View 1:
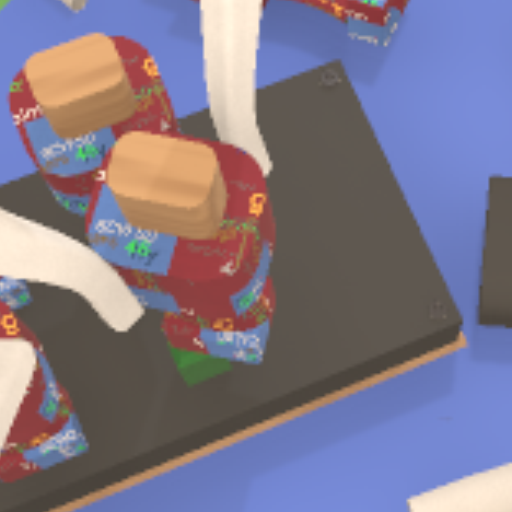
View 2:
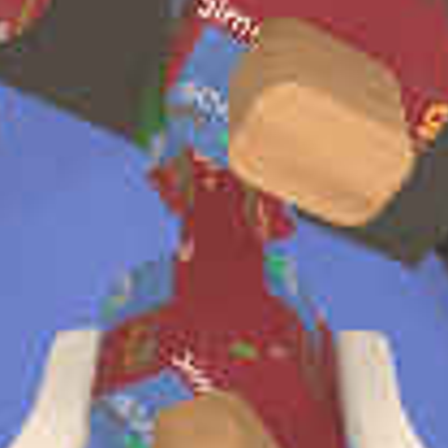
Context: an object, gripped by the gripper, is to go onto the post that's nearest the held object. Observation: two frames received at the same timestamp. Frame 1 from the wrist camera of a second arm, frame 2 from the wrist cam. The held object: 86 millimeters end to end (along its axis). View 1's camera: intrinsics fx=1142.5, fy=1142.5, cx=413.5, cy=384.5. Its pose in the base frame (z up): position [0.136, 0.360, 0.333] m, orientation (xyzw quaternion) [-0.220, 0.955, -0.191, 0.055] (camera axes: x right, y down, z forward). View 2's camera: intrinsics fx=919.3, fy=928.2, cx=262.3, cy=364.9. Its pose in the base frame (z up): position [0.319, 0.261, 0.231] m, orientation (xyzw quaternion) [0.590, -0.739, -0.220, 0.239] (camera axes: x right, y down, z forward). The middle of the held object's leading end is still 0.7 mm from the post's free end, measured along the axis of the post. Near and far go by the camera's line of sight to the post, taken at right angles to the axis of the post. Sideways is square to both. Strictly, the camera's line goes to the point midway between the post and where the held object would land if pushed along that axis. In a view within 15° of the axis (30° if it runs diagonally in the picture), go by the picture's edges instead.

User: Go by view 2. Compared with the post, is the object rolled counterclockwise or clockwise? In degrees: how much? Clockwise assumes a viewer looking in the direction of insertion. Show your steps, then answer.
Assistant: Across its leading end, its midline runs from (179, 184) to (268, 144)
Matched to the post, that would run from (200, 202) to (247, 124)
So it's rolled about 35° clockwise
Answer: 35 degrees clockwise
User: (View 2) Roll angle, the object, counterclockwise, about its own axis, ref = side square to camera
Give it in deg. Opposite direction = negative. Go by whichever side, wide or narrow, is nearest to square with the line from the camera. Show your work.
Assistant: Across its leading end, its midline runs from (179, 184) to (268, 144)
Square to the camera, that would run from (172, 163) to (273, 165)
So it's rolled about 27° counterclockwise
Answer: +27
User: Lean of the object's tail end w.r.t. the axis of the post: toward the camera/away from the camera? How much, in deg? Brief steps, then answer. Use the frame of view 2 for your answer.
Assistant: Leading end at (223, 164)
50 mm back along its center line: (222, 341)
If it were straight, that would be at (218, 351)
The difference has a component of 9.3 px toward the camera
At about 4.7 px/mm, that's 9.3 / 4.7 = 2.0 mm
Its tail end leans asin(2.0 / 50) = 2° that way, so its leading end points away from the camera
Answer: 2 degrees toward
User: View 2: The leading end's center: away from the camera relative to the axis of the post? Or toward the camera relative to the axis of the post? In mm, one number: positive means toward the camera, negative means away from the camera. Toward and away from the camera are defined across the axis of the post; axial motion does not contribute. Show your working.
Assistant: View 2: leading end at (223, 164), post at (175, 151)
View 1: leading end at (224, 321), post at (194, 343)
Let g be the gap along the axis, d the offset away from view 2's camera, and s the offset to the right in view 2
s ≈ 9.2 mm
In view 2 it looks 1.4 mm out along the axis: 0.55 g + 0.84 d - 0.04 s = 1.4
In view 1 it looks 1.8 mm out along the axis: 0.31 g - 0.89 d + 0.32 s = 1.8
Solving: g = 0.8 mm, d = 1.6 mm
Answer: -1.6
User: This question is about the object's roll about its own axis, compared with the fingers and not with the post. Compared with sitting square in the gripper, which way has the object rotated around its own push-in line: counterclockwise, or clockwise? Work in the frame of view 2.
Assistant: It has rotated counterclockwise, by 27 degrees.
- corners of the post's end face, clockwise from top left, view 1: (175, 342), (207, 329), (213, 344), (181, 357)
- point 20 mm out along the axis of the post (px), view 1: (183, 319)
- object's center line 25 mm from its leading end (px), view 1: (209, 286)
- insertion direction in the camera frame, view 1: [-0.05, 0.25, 0.97]
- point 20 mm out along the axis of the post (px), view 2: (169, 215)
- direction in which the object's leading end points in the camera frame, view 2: [-0.03, -0.69, 0.72]
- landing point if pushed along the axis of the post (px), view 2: (223, 162)
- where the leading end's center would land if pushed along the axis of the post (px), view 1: (224, 322)
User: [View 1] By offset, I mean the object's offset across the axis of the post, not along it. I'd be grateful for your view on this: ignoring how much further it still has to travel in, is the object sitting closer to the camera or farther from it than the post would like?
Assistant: farther
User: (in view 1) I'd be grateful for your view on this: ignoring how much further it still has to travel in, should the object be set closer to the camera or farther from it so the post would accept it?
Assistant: closer
